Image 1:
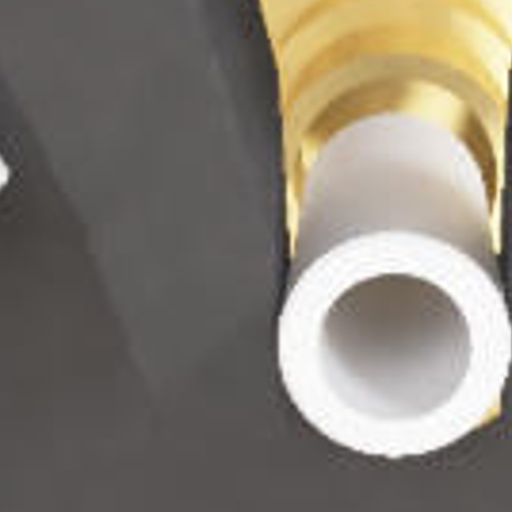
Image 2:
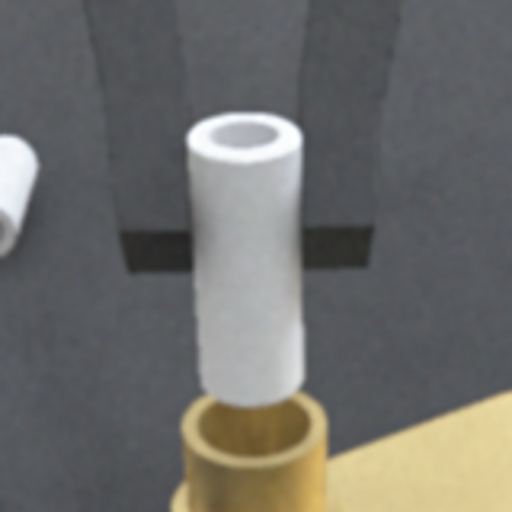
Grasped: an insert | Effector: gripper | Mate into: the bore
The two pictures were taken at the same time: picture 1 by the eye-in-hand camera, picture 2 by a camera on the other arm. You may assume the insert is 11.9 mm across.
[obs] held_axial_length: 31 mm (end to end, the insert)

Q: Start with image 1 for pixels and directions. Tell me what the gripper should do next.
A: It's lined up and straight, so push it straight in.

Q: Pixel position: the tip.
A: (394, 204)

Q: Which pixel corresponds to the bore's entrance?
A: (396, 180)

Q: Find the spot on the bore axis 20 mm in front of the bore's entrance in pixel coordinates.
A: (396, 258)

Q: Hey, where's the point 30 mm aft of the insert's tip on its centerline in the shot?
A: (394, 344)

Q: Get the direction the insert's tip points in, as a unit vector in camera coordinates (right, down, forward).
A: [-0.01, -0.31, 0.95]

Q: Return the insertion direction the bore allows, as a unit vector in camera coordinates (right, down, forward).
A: [-0.01, -0.31, 0.95]

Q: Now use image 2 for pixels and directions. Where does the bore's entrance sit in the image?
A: (254, 423)

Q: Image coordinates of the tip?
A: (251, 377)

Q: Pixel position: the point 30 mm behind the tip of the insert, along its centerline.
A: (244, 140)

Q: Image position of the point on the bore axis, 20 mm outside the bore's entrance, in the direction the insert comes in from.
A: (249, 277)

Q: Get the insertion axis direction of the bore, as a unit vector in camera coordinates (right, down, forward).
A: [0.02, 0.85, 0.53]

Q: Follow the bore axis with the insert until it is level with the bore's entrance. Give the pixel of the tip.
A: (252, 423)

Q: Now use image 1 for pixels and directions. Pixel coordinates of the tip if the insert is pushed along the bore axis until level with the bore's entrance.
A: (394, 181)
